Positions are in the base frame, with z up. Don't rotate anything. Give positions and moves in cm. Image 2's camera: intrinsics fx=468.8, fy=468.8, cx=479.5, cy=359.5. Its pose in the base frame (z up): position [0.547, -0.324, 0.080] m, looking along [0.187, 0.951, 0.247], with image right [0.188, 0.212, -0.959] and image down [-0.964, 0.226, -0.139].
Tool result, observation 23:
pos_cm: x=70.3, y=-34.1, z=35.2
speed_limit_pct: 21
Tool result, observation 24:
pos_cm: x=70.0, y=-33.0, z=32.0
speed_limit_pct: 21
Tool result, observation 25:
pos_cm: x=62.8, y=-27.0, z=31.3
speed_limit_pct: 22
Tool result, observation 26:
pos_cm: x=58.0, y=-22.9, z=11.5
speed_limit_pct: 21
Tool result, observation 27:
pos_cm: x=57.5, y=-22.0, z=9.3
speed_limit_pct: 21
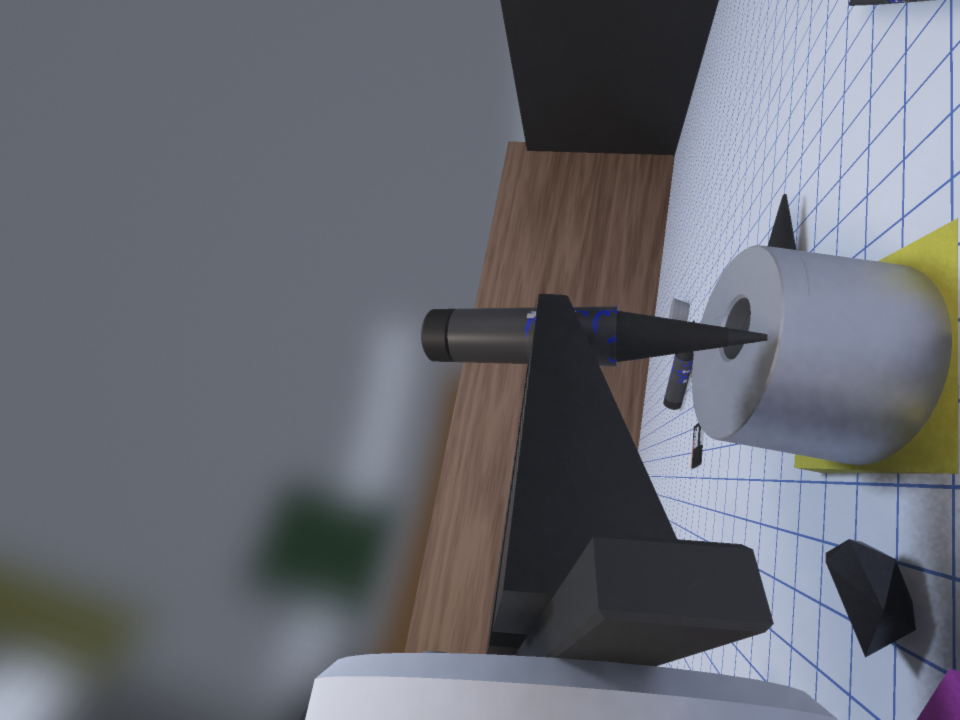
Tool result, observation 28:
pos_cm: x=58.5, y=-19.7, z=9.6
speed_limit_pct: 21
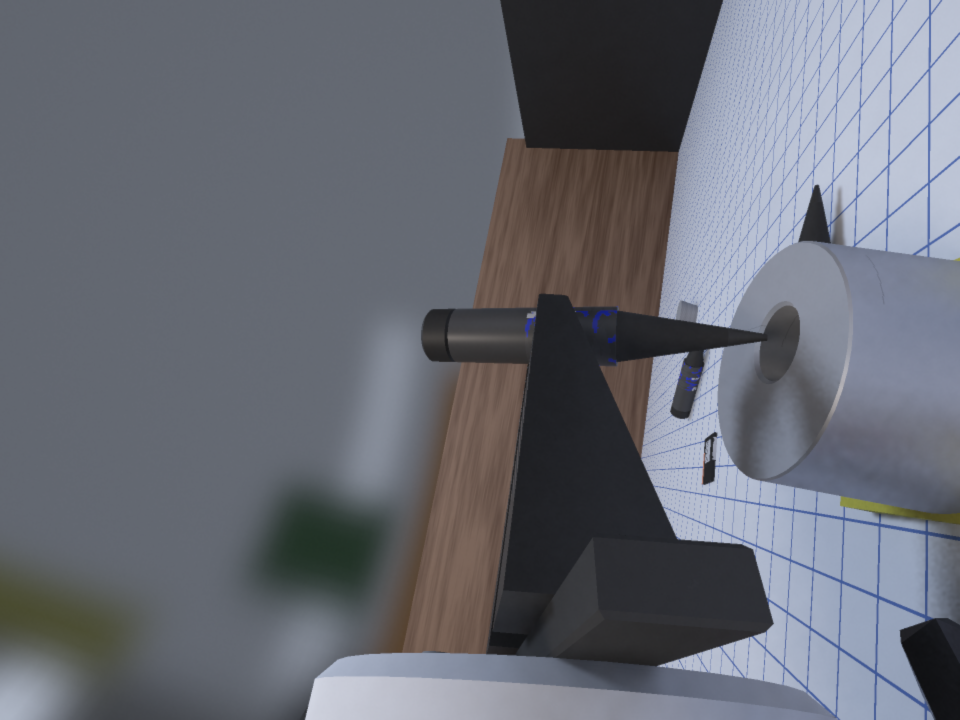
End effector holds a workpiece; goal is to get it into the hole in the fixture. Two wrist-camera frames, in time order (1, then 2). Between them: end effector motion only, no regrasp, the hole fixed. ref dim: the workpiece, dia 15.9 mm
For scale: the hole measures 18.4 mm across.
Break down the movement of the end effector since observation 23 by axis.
x=-11.8, y=14.4, z=-25.6
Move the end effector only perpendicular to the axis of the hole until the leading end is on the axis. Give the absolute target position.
x=58.4, y=-19.6, z=9.6
